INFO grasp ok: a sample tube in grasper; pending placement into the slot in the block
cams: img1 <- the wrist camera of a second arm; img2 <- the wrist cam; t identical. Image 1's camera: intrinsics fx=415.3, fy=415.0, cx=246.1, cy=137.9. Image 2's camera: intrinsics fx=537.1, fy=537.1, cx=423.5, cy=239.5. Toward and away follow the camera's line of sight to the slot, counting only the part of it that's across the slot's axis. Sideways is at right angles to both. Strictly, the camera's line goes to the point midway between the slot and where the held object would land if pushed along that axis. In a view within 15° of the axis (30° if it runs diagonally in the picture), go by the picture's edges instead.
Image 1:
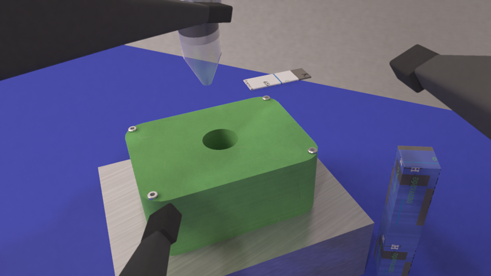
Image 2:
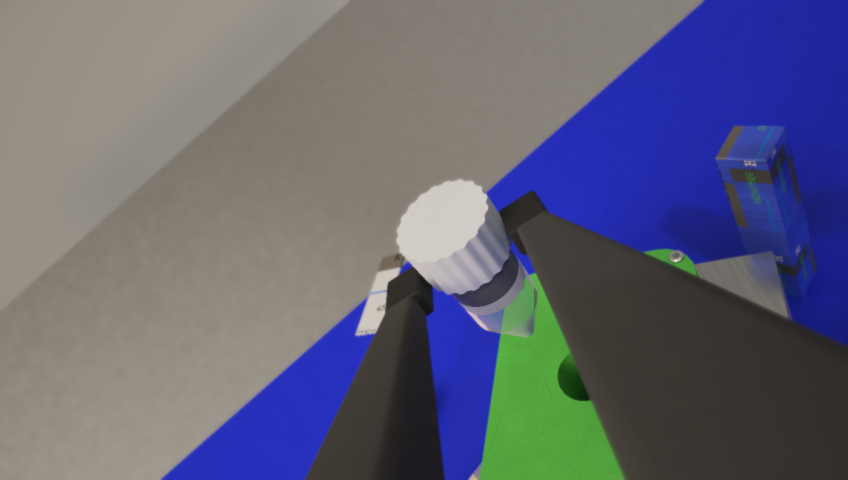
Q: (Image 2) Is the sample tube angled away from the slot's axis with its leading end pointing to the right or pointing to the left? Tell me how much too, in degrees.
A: 1° left
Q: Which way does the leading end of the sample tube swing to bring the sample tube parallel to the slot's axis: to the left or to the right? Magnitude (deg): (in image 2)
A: 1° right
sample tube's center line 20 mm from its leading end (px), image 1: (201, 49)
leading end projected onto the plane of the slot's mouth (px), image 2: (571, 381)
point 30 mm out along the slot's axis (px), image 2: (549, 326)
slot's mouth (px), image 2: (586, 372)
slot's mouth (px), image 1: (220, 139)
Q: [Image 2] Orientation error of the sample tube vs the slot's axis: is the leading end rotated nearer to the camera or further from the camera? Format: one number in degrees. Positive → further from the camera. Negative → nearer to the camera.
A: 6
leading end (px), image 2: (527, 330)
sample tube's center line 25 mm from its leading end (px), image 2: (494, 287)
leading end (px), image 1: (207, 82)
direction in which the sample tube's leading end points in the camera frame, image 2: [0.49, 0.57, 0.65]
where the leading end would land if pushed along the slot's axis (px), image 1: (212, 135)
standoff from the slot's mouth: 34.3 mm
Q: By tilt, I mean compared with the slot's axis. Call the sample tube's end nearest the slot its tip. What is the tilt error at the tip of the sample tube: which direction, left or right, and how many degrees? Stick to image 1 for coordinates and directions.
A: Right, 3°
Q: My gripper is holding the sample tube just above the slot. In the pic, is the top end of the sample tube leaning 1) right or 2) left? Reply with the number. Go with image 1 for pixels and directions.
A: 2
